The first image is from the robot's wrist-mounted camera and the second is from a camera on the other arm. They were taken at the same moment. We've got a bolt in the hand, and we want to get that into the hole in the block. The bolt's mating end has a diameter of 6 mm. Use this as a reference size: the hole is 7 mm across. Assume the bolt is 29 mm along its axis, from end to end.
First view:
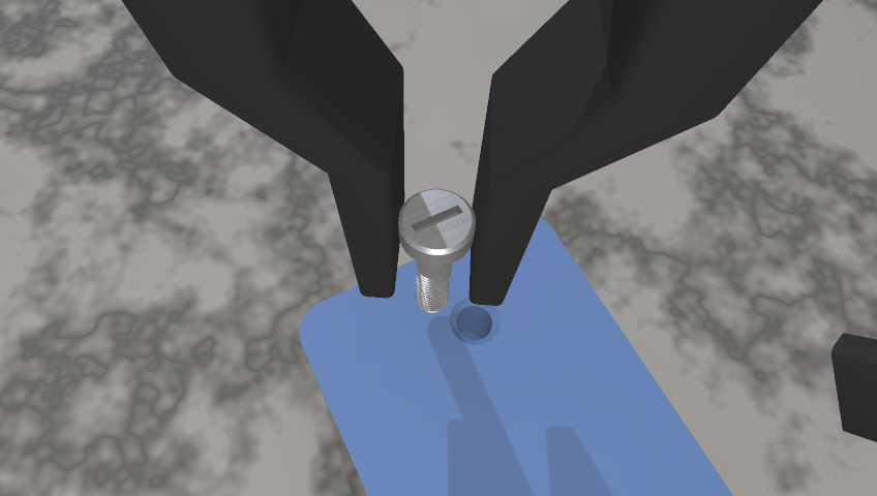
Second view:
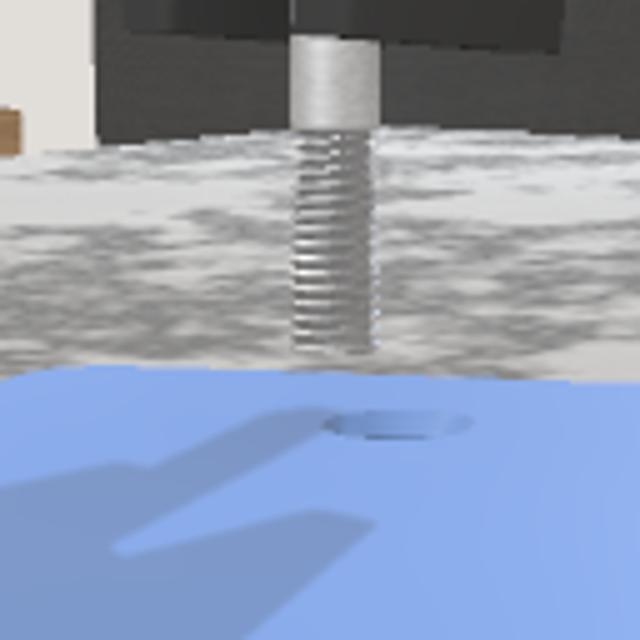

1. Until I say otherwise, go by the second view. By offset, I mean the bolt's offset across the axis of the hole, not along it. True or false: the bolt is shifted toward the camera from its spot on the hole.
False

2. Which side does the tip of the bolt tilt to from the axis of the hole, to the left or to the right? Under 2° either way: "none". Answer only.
none

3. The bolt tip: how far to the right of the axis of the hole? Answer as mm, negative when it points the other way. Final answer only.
-4.1

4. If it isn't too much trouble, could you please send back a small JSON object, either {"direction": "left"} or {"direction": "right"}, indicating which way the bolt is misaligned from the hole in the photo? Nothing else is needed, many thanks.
{"direction": "left"}

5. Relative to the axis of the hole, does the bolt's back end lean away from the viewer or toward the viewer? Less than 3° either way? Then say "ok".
ok

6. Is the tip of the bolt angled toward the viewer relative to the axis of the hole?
Yes

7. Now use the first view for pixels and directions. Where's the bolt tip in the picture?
(431, 299)

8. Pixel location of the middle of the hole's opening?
(475, 320)

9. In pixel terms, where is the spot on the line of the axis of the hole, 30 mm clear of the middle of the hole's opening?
(493, 250)

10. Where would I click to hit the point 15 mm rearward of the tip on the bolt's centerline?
(434, 262)

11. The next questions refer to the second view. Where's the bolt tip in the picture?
(333, 350)

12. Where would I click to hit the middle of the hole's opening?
(399, 424)

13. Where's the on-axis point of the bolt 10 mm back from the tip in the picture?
(334, 197)

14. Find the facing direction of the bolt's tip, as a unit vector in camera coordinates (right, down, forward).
[-0.01, 0.99, 0.14]

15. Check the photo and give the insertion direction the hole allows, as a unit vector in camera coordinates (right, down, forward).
[0.02, 0.99, 0.17]

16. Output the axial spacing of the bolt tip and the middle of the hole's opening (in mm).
3.4 mm

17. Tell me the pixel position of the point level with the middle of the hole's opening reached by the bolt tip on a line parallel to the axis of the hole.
(334, 401)

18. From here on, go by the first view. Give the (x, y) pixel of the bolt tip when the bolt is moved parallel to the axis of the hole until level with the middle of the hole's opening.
(431, 305)

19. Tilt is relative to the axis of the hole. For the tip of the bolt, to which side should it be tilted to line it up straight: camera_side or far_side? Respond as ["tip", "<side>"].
["tip", "far_side"]

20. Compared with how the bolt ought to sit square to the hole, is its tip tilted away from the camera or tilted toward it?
Toward it

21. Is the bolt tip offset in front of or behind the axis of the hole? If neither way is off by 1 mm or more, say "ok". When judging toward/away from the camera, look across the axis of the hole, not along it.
Behind

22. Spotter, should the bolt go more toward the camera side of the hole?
Yes
